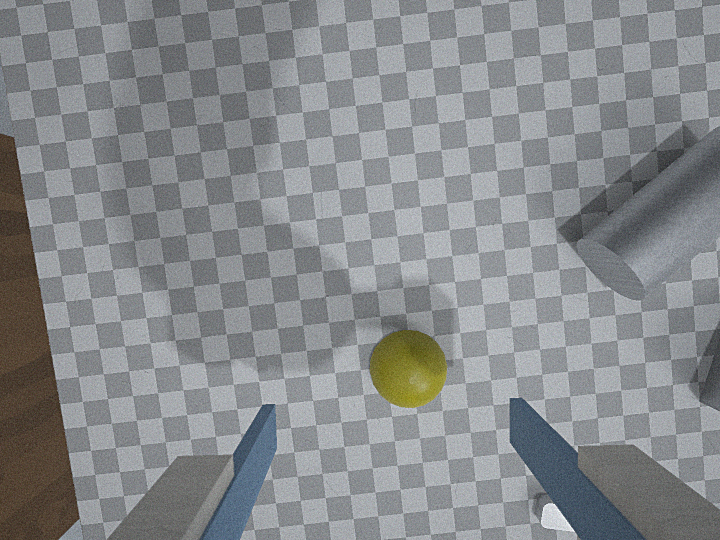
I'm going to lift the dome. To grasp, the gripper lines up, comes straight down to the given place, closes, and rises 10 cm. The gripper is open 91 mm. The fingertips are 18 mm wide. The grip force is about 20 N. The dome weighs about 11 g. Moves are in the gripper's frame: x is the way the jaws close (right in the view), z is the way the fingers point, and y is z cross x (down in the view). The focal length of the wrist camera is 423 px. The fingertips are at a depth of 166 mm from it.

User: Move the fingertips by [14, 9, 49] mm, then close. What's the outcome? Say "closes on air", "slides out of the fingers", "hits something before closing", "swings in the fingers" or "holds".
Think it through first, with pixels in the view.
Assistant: Open fingertips: [323, 399] and [502, 395]
Their height above the table: 12 mm
Way in: clear.
The fingers overlap it by 8 mm from their tips.
They meet a corner or a slope.
That's too steep for friction to hold.
Answer: slides out of the fingers

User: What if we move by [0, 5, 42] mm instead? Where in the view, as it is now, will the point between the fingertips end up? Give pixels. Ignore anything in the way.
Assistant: [386, 396]

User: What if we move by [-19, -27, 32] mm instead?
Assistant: [345, 338]

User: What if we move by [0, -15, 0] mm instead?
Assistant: [391, 385]

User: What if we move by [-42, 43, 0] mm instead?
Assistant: [290, 529]

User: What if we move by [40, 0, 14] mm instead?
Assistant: [484, 405]

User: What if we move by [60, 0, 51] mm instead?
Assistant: [502, 376]

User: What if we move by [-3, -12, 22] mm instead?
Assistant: [381, 373]
